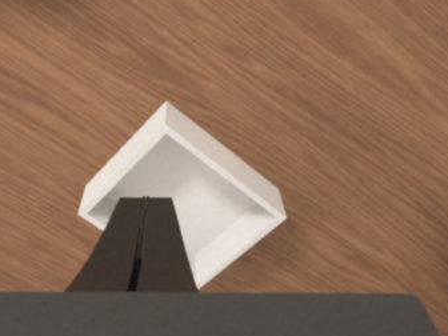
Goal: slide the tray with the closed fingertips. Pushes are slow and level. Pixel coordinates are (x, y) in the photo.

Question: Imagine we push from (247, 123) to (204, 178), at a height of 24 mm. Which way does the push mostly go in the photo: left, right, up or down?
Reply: down

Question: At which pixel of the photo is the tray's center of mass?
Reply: (182, 196)

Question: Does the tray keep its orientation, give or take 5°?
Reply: Yes
